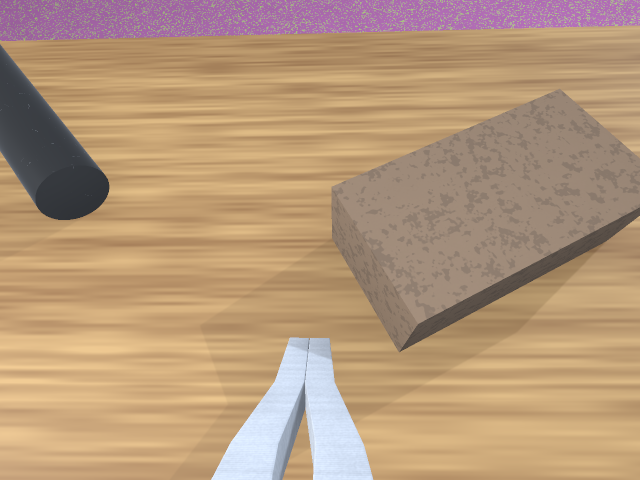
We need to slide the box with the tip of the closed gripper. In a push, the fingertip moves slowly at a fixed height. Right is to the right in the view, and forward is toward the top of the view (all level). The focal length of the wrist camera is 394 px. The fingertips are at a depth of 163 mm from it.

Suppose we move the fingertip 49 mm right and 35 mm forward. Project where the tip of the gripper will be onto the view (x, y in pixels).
(418, 271)

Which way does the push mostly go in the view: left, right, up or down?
right

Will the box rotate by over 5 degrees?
No

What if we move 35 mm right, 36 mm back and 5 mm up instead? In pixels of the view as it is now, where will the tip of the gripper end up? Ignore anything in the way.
(405, 448)

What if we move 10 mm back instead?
(309, 376)

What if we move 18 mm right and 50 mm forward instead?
(348, 243)
